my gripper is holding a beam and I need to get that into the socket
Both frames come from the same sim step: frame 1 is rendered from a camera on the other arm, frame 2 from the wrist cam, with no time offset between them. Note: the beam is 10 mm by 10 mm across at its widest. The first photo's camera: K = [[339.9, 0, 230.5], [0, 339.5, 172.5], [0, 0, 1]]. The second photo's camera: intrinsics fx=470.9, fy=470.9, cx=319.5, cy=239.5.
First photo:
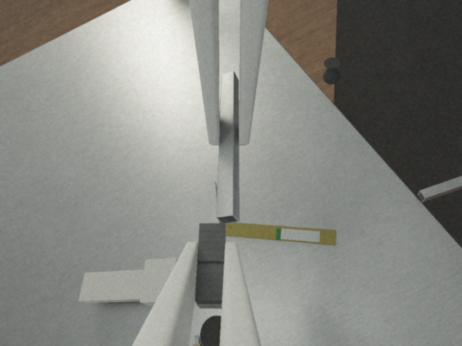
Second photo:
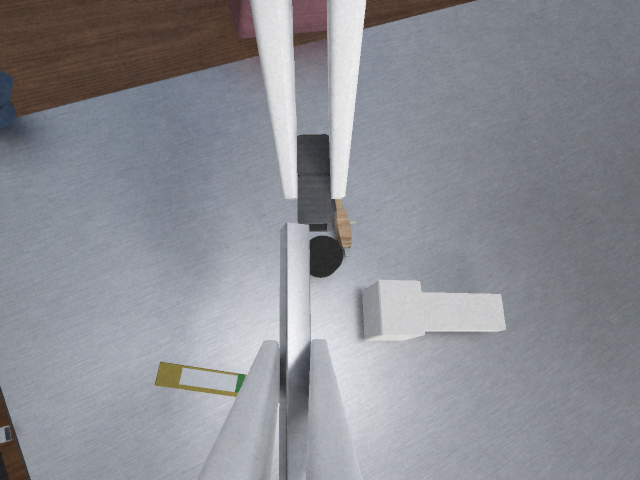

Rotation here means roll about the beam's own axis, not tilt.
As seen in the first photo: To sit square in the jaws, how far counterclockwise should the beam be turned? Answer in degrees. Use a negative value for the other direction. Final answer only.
-21
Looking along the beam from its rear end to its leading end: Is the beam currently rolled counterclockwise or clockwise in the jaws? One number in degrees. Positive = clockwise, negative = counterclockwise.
21
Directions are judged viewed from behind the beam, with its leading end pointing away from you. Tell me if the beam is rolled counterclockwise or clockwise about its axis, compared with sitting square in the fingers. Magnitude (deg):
21° clockwise
